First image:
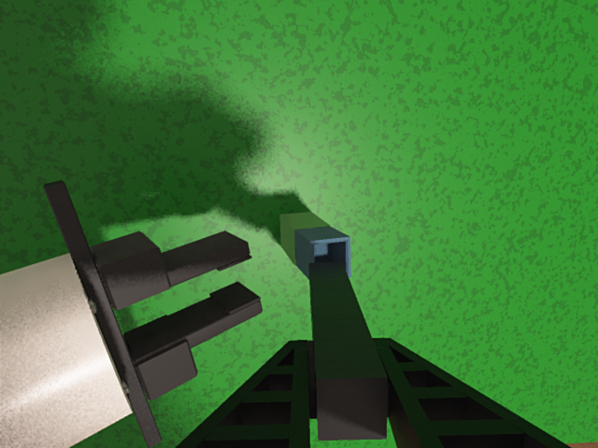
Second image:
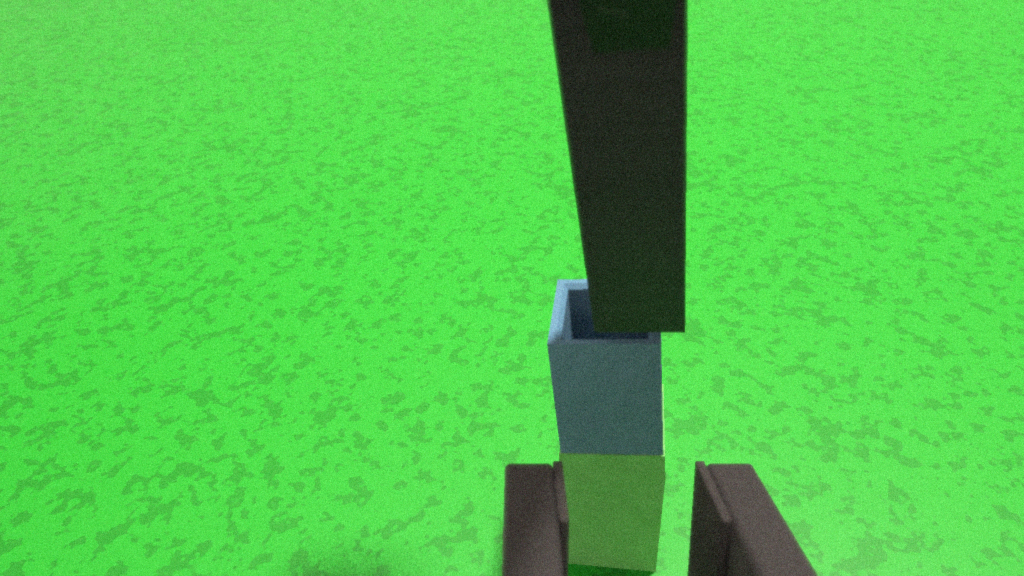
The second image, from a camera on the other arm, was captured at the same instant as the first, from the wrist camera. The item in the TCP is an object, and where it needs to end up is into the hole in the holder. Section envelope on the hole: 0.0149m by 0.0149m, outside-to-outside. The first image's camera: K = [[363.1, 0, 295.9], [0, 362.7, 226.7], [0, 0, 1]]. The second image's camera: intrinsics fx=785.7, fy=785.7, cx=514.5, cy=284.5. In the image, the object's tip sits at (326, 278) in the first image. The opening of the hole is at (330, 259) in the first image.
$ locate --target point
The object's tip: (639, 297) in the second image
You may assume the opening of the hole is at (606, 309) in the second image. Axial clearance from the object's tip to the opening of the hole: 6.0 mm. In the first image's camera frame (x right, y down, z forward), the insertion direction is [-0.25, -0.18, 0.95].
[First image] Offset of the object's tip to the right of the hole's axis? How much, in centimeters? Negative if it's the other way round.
-0.43
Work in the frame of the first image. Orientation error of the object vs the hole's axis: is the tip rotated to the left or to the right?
Right
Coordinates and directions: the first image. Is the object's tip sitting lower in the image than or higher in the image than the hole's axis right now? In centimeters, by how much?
Lower, 0.64 cm
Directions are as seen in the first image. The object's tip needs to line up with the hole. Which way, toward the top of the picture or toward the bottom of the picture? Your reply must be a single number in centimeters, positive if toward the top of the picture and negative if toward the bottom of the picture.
0.64
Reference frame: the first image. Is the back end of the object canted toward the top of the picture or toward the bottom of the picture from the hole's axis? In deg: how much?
Down, 0.3 degrees
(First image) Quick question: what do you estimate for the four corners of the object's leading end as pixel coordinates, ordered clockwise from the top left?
(308, 262), (342, 261), (343, 293), (309, 294)
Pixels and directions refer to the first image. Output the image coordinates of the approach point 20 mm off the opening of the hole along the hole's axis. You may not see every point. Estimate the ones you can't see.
(348, 272)
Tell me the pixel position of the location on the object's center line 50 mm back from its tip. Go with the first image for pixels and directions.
(336, 333)
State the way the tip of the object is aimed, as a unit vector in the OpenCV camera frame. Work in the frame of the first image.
[0.02, -0.19, 0.98]
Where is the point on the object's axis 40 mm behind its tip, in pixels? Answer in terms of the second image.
(627, 104)
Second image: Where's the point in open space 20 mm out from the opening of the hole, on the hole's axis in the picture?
(599, 211)
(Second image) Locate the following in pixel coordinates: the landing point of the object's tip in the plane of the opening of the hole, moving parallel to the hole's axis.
(640, 325)
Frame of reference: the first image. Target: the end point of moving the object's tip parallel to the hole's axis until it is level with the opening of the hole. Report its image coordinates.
(321, 274)
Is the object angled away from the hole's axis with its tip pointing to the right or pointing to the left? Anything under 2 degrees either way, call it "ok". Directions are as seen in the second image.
ok
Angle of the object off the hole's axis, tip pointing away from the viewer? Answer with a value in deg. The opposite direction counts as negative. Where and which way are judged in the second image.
15.4
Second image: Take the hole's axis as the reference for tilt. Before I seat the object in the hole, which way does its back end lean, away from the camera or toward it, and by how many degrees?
Toward the camera, by 15.4 degrees.
